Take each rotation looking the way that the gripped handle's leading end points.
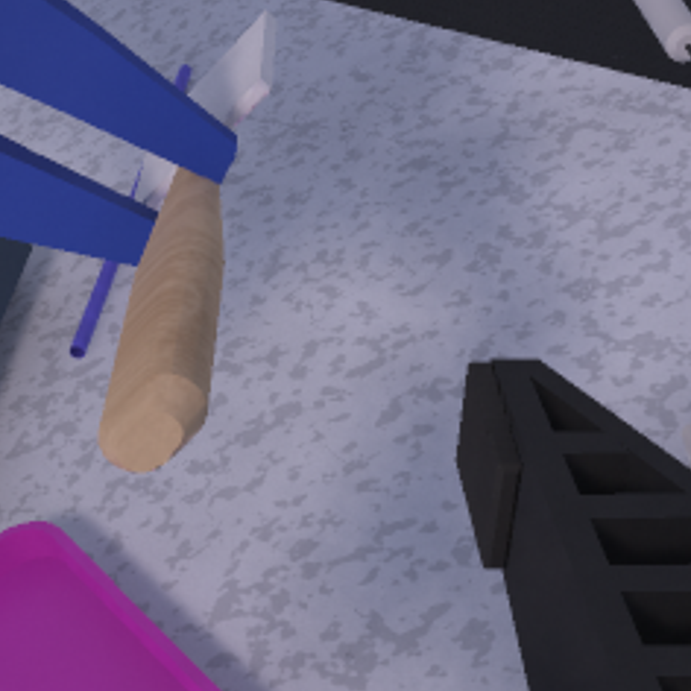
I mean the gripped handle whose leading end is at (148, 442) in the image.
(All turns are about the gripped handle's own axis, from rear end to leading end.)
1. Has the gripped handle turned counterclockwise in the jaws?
yes
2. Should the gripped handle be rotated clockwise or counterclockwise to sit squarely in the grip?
clockwise
